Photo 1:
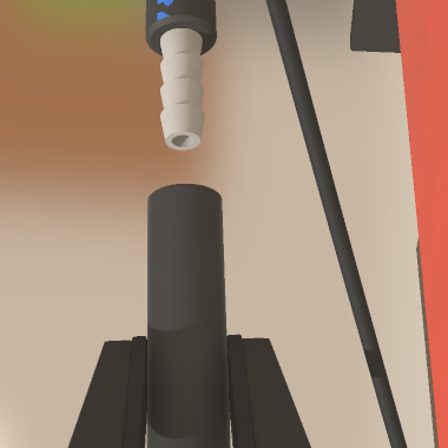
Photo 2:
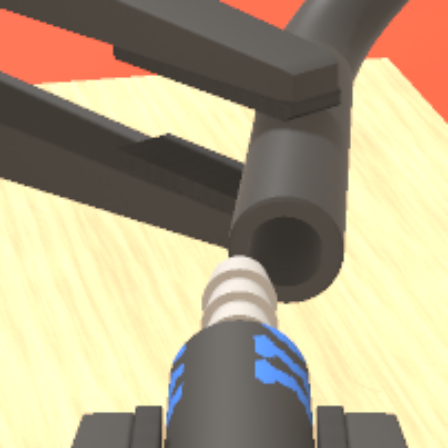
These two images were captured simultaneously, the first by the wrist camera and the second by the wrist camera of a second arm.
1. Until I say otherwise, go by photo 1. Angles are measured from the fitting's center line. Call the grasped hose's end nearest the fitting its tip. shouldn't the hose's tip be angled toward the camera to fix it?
no

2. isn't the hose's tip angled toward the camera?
yes

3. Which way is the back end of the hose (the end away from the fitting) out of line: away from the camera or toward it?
Away from the camera

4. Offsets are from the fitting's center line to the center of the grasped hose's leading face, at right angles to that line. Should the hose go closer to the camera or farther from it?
Closer

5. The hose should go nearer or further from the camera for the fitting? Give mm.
Nearer, 3.6 mm.
